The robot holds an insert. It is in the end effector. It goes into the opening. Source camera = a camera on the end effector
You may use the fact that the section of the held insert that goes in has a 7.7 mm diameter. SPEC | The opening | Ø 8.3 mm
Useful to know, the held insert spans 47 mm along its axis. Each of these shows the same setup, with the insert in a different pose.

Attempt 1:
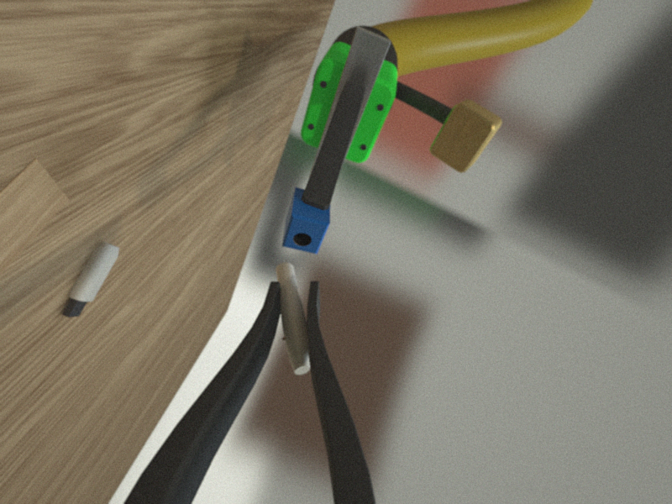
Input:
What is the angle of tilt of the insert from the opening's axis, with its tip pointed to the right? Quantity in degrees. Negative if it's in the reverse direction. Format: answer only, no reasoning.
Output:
-14
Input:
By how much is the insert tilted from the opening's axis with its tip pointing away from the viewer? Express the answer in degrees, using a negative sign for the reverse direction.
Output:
-1
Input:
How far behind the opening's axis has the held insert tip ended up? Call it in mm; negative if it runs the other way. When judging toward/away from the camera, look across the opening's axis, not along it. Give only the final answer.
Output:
-0.6
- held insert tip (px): (284, 267)

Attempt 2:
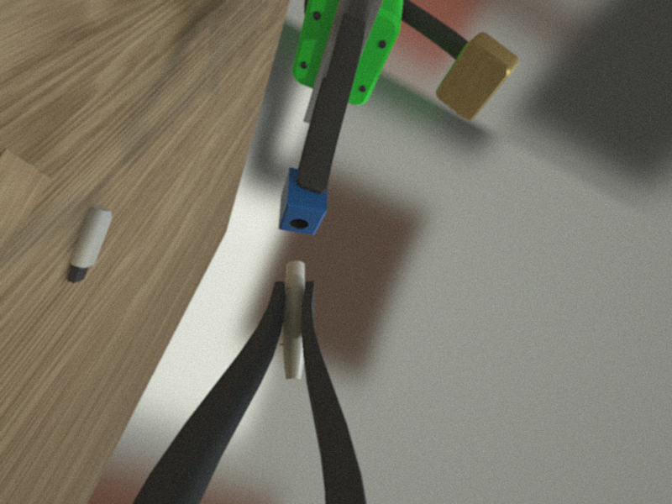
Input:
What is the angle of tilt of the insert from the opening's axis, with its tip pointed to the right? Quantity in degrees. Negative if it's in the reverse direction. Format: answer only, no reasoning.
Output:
-2
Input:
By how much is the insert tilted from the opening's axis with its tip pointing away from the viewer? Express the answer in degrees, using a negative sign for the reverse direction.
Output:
-3
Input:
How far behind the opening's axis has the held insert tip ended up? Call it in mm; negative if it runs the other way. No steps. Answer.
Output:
-3.5
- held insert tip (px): (295, 264)
